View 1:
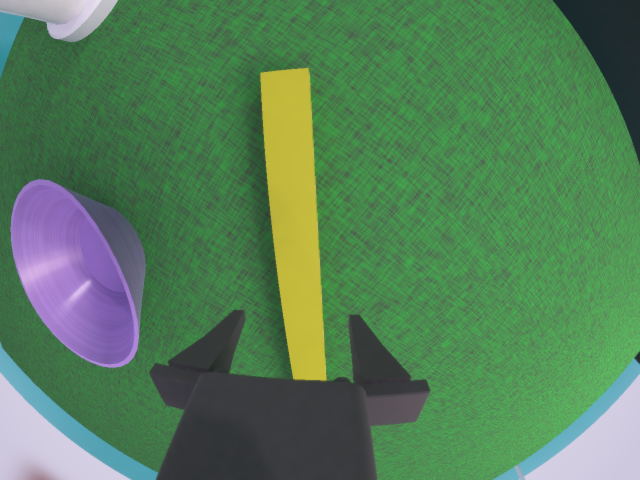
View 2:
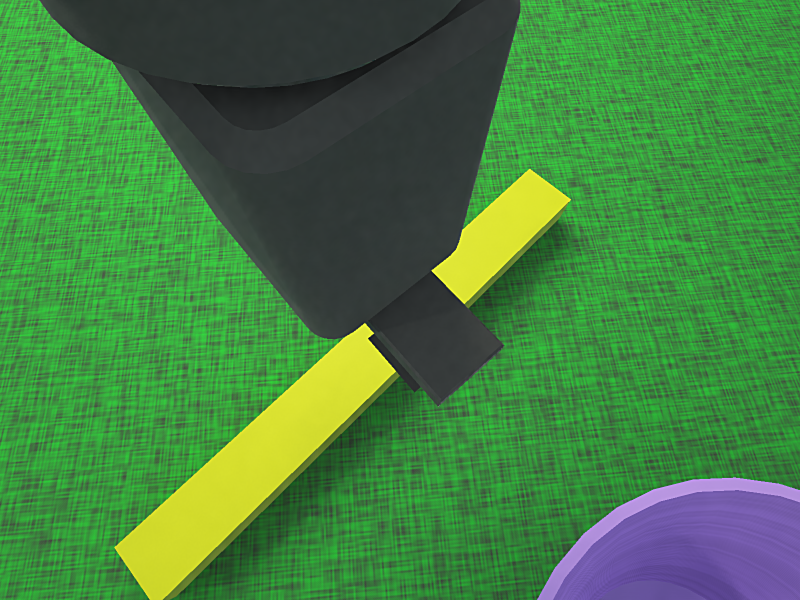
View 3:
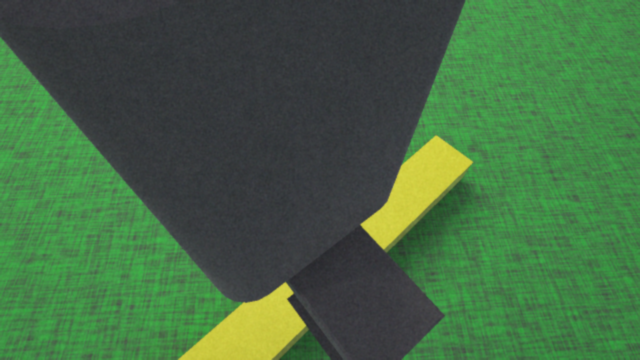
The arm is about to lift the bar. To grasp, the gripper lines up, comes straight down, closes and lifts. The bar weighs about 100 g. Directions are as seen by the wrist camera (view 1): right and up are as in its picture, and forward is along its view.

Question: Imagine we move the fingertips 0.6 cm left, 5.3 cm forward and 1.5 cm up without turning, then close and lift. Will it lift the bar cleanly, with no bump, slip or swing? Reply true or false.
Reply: true

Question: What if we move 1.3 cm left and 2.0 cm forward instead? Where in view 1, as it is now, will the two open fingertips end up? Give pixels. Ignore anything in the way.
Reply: (231, 303) and (320, 308)
